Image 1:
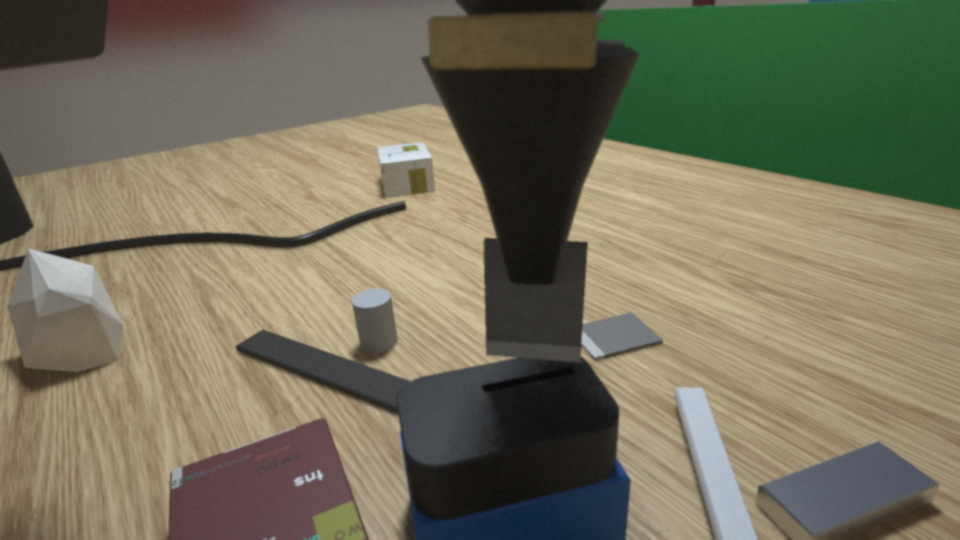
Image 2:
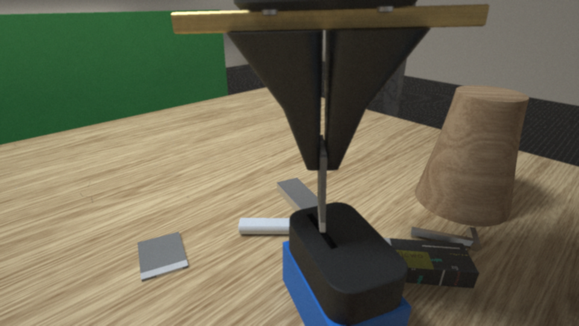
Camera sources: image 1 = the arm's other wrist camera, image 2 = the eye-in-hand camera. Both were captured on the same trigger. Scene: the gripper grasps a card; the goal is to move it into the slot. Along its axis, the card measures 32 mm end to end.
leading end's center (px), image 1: (532, 356)
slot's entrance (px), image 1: (529, 379)
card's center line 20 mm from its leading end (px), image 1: (534, 287)
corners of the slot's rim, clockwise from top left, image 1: (481, 385), (571, 366), (576, 373), (484, 392)
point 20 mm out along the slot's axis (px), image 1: (527, 313)
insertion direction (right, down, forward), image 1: [0.06, 0.89, 0.45]
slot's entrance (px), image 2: (321, 229)
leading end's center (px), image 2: (320, 215)
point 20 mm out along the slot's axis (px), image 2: (323, 190)
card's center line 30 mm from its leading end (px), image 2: (322, 150)
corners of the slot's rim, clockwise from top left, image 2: (305, 214), (312, 213), (338, 247), (331, 249)
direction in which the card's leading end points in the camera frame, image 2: [0.02, 0.91, 0.42]
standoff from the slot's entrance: 6.9 mm
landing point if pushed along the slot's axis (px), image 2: (320, 228)
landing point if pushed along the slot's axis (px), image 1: (533, 378)

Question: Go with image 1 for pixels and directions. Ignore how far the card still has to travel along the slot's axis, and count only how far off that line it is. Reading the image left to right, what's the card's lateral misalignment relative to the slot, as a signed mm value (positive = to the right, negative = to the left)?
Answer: +1.1 mm

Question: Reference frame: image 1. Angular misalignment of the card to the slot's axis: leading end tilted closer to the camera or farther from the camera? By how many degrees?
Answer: closer, 2°

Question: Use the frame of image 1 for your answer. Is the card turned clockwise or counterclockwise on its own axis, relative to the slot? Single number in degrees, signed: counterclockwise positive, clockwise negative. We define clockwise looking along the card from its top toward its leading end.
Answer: -23

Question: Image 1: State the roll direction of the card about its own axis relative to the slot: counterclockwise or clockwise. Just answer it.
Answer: clockwise

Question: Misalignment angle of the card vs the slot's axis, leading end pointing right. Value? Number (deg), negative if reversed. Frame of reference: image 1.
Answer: -2

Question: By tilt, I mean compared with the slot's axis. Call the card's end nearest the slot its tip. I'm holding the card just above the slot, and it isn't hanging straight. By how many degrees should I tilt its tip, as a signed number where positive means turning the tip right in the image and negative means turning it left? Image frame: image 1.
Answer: 2°
